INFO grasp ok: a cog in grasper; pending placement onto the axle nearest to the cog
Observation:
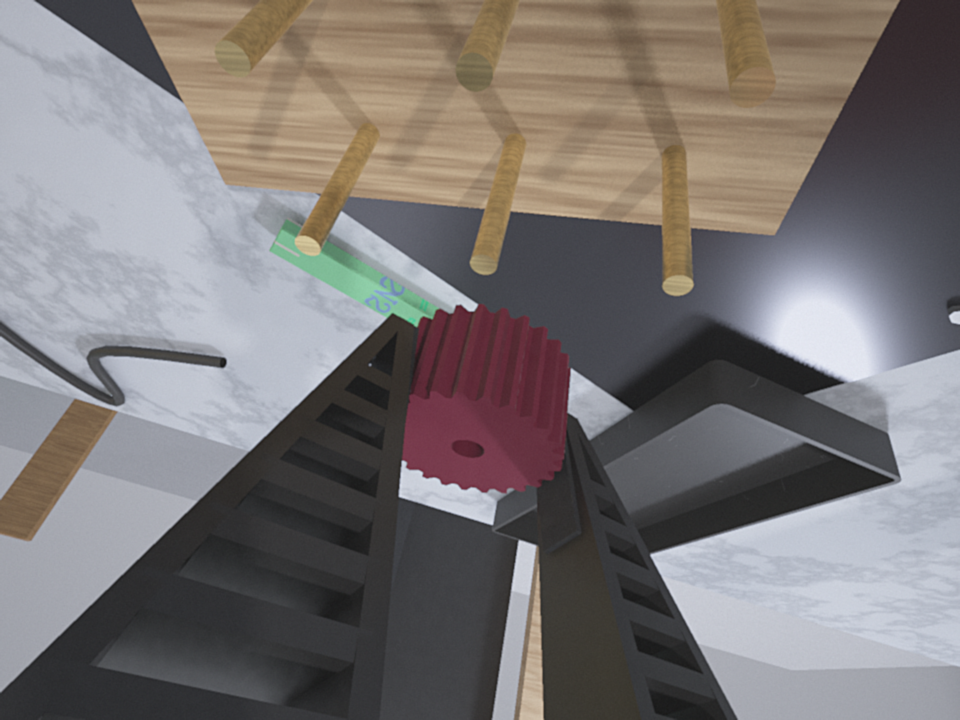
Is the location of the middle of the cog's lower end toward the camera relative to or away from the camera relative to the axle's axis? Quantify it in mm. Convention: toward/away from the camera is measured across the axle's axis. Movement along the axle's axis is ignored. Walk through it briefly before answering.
Leading end at [486, 364], axle at [483, 264]
Gap along the axis ≈ 23.5 mm
Pushed straight on, it lands at [502, 291]
Its miss has a component of 21.1 px away from the camera
Scale that way ≈ 2.75 px/mm
Offset = 21.1 / 2.75 = 7.7 mm
Answer: away, 7.7 mm
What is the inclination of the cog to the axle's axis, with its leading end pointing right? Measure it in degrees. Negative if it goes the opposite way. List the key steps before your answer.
Leading end at [486, 364]
20 mm back along its center line: [470, 438]
If it were straight, that would be at [468, 441]
The difference has a component of 0.4 px right
At about 4.75 px/mm, that's 0.4 / 4.75 = 0.1 mm
Its rear end leans asin(0.1 / 20) = 0° that way
Answer: 0
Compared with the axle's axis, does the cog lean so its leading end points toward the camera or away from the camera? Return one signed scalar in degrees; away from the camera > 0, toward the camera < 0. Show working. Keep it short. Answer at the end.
If it were straight, the cog would be seen about 56° from end-on
It's seen about 52° from end-on
Its rear end leans 56 - 52 = 4° toward the camera, so its leading end points away from the camera
Answer: 4
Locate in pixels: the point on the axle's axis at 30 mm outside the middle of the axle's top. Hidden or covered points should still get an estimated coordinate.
[457, 363]
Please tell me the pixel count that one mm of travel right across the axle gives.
4.1
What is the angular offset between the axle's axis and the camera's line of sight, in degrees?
46°
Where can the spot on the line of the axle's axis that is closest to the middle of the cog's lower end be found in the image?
[463, 339]
